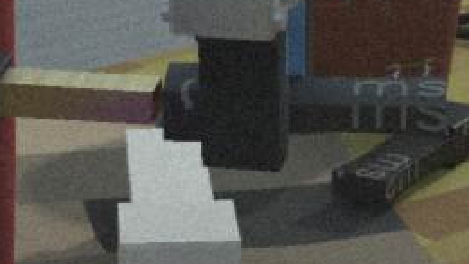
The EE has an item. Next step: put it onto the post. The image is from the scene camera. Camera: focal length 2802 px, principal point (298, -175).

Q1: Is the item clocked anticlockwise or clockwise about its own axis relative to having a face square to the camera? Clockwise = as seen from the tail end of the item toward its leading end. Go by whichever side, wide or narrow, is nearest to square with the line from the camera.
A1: Anticlockwise
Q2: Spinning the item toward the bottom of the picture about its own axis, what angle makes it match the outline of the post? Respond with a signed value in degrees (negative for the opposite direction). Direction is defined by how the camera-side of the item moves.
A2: -6
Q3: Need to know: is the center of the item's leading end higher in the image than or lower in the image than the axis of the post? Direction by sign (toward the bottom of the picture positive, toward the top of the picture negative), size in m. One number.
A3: 0.0000
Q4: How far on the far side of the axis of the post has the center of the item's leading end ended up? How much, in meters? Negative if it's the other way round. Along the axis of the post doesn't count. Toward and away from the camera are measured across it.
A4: 0.0000
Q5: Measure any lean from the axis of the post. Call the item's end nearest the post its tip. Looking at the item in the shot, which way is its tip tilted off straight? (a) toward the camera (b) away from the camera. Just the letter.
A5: a
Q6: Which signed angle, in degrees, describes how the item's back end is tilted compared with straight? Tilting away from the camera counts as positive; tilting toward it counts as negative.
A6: +5°
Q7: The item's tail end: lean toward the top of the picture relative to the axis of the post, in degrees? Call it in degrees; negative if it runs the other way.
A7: +2
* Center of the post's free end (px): (156, 100)
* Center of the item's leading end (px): (165, 101)
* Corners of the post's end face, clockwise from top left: (161, 76), (161, 109), (152, 125), (151, 91)
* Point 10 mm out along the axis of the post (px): (208, 103)
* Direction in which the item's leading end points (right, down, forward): [-1.00, -0.02, 0.05]
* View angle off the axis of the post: 79 degrees
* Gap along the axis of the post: 0.0017 m
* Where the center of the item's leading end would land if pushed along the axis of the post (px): (156, 100)
